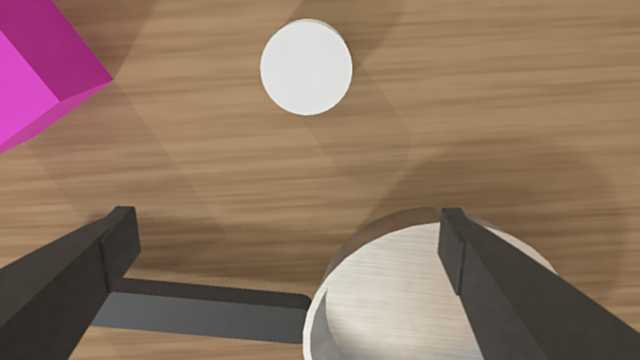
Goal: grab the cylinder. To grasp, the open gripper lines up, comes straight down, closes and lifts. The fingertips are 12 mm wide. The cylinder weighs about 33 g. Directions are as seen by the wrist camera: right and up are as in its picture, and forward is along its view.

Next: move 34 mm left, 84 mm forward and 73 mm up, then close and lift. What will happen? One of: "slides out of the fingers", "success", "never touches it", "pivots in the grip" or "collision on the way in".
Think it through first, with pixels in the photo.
Open fingertips: [131, 53] and [322, 54]
Their height above the table: 14 mm
Way in: a finger hits the cylinder at [335, 42].
Answer: collision on the way in

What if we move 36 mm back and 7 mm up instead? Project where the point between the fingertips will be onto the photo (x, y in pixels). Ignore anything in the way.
[279, 214]

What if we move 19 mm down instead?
[288, 296]

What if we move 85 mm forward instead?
[300, 211]

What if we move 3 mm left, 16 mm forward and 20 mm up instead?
[281, 164]

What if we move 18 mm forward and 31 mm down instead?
[292, 319]

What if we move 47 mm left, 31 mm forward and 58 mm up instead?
[160, 57]

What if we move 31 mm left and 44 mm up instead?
[182, 79]

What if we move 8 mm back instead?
[286, 233]
